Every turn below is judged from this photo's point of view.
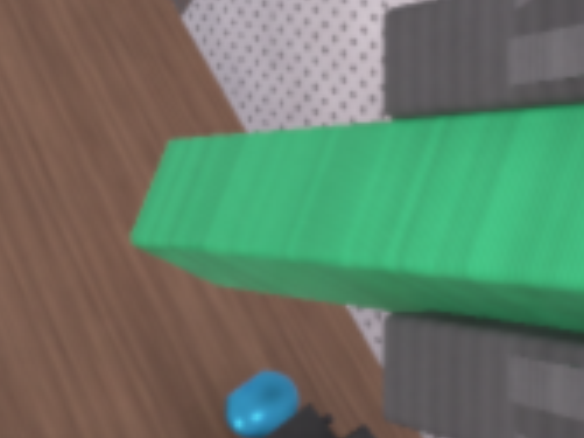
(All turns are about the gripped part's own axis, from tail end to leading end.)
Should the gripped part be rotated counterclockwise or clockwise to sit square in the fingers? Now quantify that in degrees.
counterclockwise, 24 deg
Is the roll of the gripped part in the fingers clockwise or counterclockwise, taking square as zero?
clockwise
